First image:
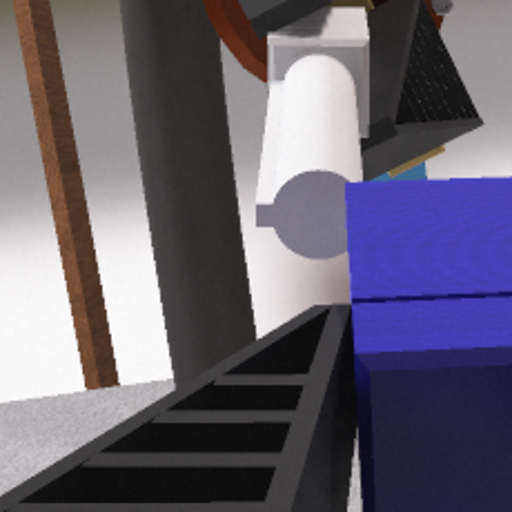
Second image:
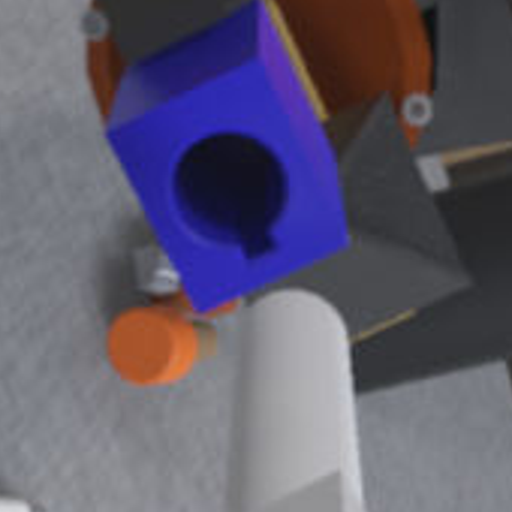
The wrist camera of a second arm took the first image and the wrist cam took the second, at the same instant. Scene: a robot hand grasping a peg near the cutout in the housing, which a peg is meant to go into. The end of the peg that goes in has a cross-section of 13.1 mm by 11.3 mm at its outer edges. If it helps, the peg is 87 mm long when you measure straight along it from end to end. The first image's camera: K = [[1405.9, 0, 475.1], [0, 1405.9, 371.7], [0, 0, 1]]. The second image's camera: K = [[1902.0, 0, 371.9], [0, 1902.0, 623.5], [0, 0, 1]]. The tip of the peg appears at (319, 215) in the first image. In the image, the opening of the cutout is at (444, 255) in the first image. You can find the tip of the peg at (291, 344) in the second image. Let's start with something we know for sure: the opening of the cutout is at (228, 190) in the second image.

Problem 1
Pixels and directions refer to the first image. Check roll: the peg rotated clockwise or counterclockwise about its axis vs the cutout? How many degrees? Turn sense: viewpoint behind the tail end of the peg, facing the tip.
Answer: counterclockwise, 3°
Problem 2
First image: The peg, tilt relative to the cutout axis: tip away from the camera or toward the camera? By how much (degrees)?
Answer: toward, 1°
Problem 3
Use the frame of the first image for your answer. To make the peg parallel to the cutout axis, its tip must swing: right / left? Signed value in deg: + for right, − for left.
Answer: 0
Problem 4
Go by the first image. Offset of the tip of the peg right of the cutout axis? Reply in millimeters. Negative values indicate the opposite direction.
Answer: -13.9
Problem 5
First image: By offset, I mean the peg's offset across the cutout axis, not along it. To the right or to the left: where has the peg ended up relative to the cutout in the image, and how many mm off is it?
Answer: To the left, 13.9 mm
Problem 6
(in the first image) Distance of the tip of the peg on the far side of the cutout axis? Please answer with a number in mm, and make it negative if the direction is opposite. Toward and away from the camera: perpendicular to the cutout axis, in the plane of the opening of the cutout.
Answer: -1.4
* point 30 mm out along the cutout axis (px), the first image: (425, 171)
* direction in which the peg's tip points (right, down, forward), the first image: [0.10, 0.43, -0.90]
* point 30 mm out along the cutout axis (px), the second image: (223, 268)
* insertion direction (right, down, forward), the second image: [-0.05, -0.44, 0.90]
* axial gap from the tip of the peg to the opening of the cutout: 13.8 mm
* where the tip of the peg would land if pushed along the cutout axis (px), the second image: (289, 305)
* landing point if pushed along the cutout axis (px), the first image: (319, 257)
